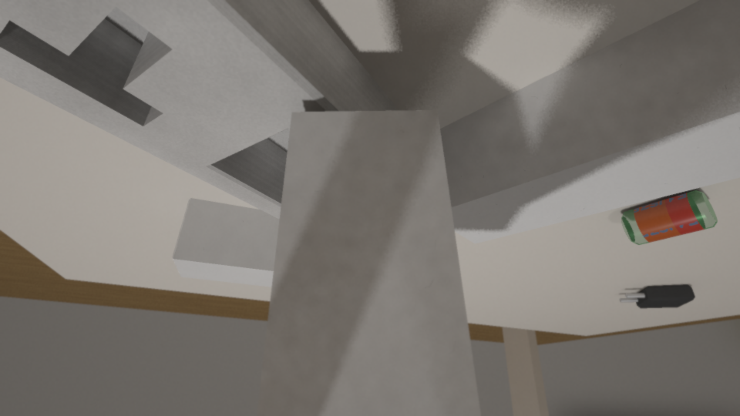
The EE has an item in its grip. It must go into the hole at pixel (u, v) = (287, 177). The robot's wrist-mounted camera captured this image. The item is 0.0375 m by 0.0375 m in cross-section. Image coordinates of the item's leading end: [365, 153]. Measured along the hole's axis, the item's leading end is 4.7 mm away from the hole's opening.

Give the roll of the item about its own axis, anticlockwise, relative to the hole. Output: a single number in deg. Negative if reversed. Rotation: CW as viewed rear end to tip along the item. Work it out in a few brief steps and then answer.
Across its tip, its midline runs from [306, 154] to [424, 152]
Matched to the hole, that would run from [320, 172] to [418, 131]
So it's rolled about 33° clockwise
Answer: -33

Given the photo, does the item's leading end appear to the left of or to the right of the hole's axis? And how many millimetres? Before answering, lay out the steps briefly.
Tip at [365, 153], hole at [287, 177]
Gap along the axis ≈ 4.7 mm
Pushed straight in, it lands at [366, 140]
Its miss has a component of 73.6 px to the right
Scale that way ≈ 2.99 px/mm
Offset = 73.6 / 2.99 = 24.6 mm
Answer: Right, 24.6 mm

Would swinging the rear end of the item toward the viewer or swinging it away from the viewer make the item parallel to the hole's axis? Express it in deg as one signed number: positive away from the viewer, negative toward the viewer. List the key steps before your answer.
If it were straight, the item would be seen about 54° from end-on
It's seen about 52° from end-on
Its rear end leans 54 - 52 = 2° toward the viewer, so its tip points away from the viewer
Answer: 2

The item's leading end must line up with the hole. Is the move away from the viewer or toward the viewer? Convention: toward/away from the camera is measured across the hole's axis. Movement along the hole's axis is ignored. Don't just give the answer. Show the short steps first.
Tip at [365, 153], hole at [287, 177]
Gap along the axis ≈ 4.7 mm
Pushed straight in, it lands at [366, 140]
Its miss has a component of 45.2 px toward the viewer
Scale that way ≈ 1.66 px/mm
Offset = 45.2 / 1.66 = 27.2 mm
Answer: Away

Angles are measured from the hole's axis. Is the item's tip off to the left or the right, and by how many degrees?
The left, 2°

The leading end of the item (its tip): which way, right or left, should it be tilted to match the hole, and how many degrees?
Right, 2°
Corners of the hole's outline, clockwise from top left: [210, 167], [288, 131], [360, 186], [287, 209]
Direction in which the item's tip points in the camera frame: [-0.02, -0.88, 0.48]
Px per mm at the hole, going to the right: 2.8
